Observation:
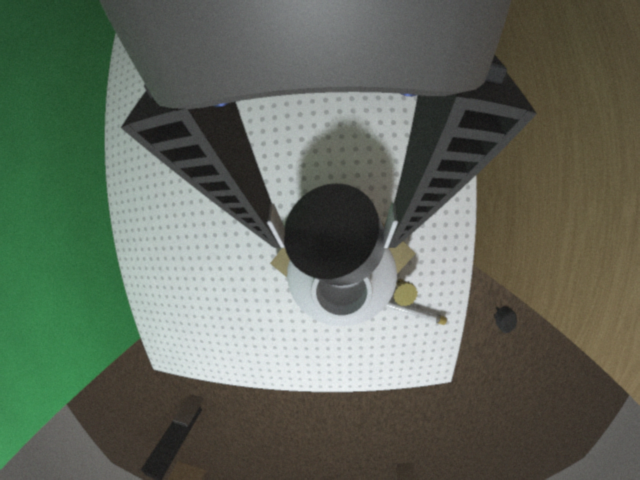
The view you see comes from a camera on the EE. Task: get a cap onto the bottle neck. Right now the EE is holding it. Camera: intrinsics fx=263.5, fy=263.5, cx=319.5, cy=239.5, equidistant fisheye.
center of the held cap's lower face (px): (342, 242)
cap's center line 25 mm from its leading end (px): (330, 230)
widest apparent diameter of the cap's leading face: 86 px
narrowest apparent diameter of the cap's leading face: 79 px
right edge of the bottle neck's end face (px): (371, 293)
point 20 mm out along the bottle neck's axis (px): (341, 304)
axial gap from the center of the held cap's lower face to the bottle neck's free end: 24 mm
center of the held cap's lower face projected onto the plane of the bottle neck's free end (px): (342, 234)
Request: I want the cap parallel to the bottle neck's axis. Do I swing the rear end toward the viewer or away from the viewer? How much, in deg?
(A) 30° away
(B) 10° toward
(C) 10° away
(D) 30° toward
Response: A
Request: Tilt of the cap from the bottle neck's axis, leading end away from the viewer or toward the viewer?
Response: away
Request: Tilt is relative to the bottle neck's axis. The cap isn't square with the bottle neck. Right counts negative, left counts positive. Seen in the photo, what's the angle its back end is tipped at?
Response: 16°
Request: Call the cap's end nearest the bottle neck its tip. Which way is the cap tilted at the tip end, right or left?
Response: Right
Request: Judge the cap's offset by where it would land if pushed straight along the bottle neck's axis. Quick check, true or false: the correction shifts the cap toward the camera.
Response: False
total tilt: 33°
